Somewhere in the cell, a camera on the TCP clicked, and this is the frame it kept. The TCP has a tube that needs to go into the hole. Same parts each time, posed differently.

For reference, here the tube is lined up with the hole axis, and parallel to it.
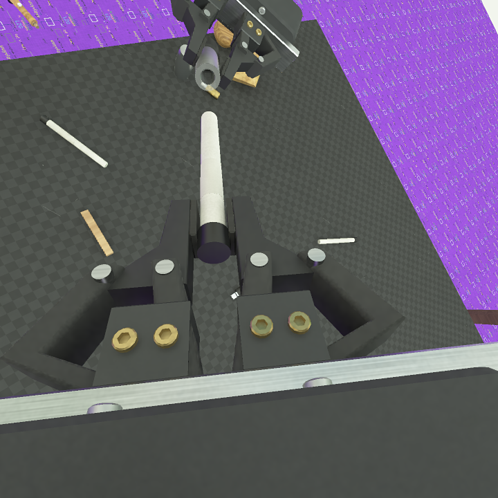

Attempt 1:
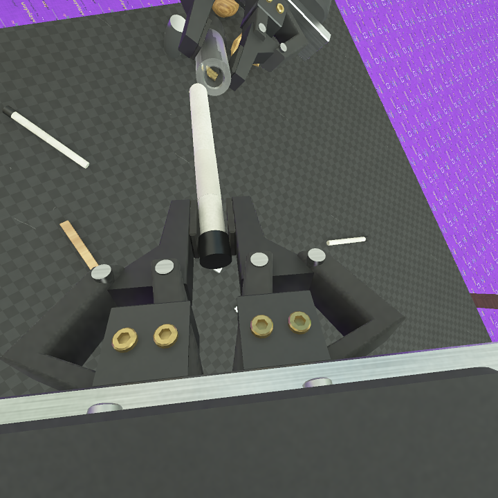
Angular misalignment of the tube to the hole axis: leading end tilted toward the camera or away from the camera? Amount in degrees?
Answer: 6.4° toward
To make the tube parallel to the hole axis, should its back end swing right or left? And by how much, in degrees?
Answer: 1.6° left
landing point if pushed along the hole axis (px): x=197, y=86
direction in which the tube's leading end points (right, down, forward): [-0.15, -0.85, 0.51]

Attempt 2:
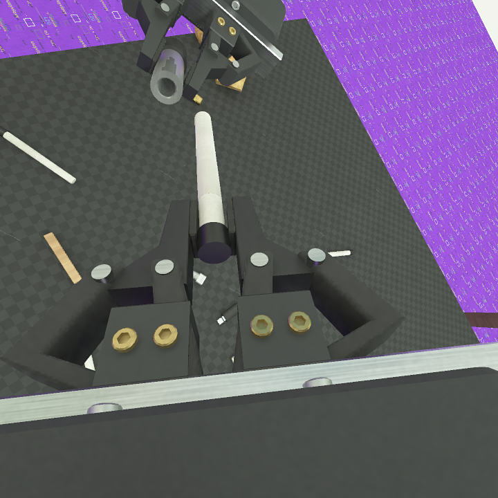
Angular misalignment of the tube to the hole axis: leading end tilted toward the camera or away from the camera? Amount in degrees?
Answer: 0.0°
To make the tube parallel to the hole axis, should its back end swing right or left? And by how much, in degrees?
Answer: 0.9° left
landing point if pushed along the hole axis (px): x=201, y=103
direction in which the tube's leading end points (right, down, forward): [-0.15, -0.73, 0.67]

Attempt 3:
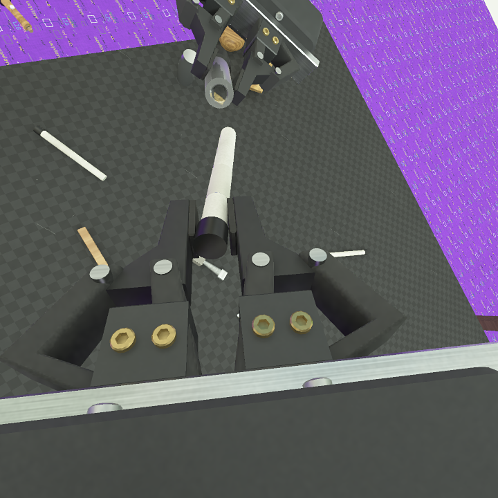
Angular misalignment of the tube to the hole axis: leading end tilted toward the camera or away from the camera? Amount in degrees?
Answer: 7.2° away
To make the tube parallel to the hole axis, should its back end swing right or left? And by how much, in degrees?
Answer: 6.1° right
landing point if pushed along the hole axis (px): x=225, y=111
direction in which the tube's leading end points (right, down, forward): [0.00, -0.65, 0.76]

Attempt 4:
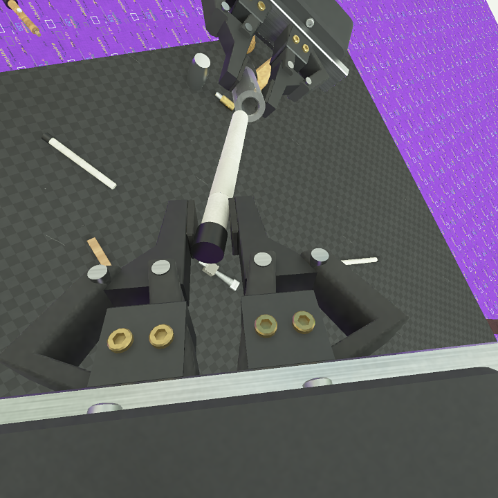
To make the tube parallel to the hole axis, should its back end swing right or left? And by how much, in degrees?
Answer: 11.0° right
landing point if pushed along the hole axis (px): x=238, y=108
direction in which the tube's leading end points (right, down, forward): [0.08, -0.74, 0.67]
